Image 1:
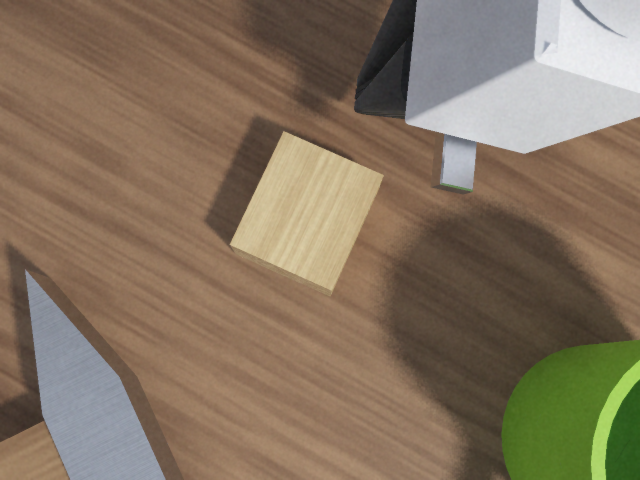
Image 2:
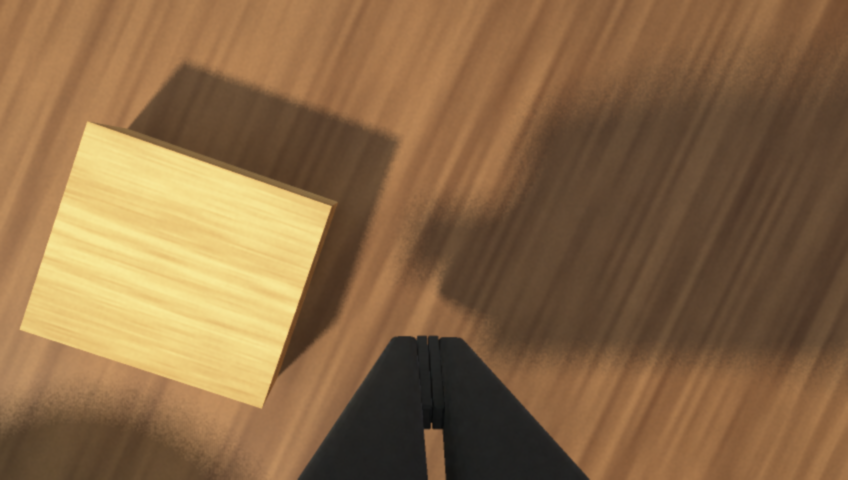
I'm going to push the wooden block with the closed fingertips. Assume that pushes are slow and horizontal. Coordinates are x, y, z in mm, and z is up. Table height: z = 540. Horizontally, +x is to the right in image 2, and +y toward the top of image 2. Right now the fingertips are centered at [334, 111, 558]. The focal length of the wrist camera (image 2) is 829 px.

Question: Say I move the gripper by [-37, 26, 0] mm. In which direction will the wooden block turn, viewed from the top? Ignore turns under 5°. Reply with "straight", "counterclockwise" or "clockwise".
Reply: counterclockwise

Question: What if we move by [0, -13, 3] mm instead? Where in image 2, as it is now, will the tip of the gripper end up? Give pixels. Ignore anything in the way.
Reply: [427, 416]

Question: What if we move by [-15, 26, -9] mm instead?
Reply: [351, 208]

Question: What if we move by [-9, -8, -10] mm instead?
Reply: [378, 376]
